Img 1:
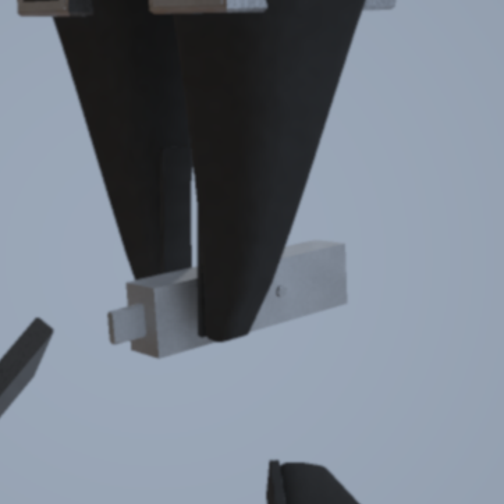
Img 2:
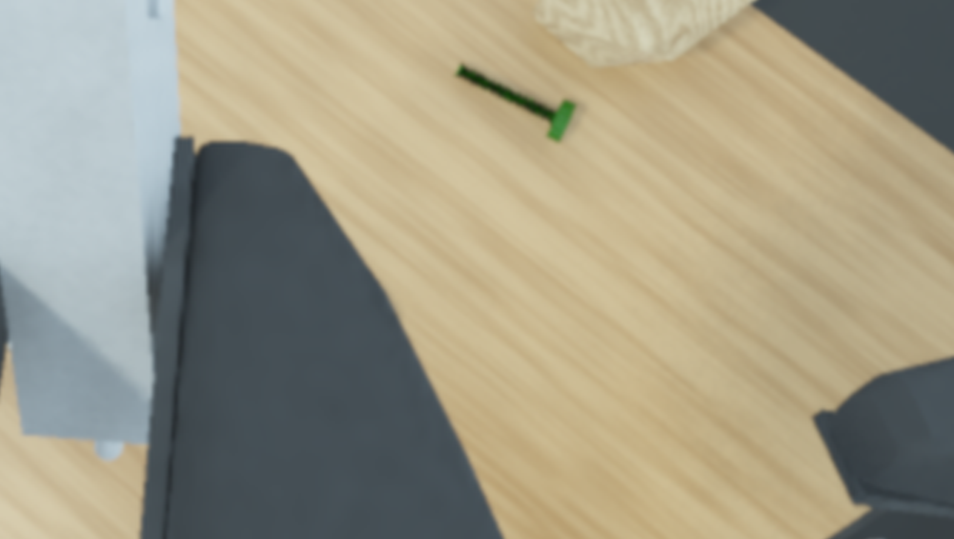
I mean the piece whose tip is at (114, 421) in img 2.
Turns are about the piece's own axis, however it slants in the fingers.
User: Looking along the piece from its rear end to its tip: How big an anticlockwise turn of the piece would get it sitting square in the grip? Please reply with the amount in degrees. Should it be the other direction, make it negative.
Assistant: 5
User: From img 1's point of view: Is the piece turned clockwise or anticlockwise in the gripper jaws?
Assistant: Anticlockwise
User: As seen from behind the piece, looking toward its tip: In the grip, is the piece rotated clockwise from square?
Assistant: Yes
